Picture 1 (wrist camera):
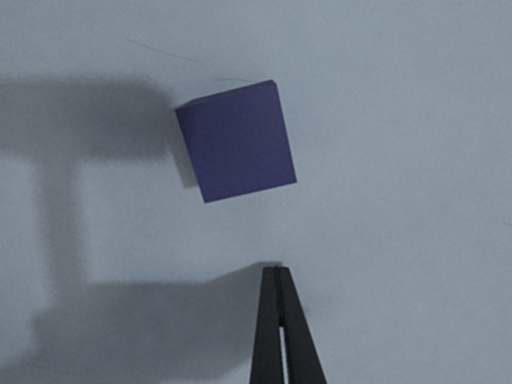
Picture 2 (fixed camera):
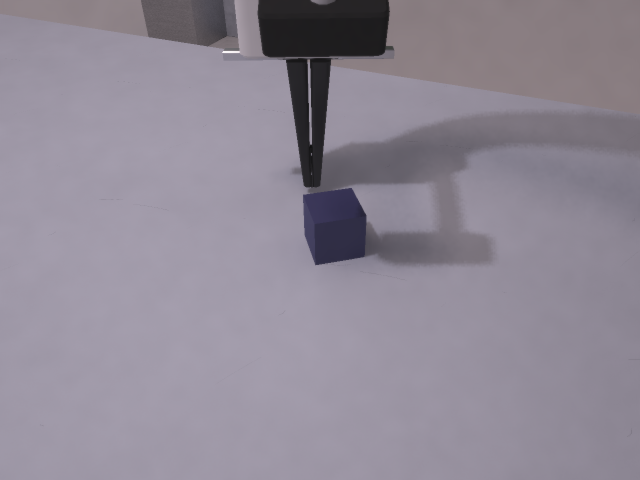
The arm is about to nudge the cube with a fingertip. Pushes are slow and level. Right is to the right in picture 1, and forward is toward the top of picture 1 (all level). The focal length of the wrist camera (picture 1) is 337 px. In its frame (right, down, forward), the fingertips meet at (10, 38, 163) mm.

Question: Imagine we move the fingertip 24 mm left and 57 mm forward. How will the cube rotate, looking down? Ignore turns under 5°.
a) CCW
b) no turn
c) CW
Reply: c

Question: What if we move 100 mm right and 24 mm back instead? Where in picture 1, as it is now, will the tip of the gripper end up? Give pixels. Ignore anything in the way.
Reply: (470, 310)

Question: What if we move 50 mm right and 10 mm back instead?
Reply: (377, 287)

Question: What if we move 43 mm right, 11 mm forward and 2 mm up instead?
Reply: (368, 252)

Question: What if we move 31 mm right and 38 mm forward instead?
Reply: (348, 197)

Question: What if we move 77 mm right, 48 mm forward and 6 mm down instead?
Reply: (448, 172)
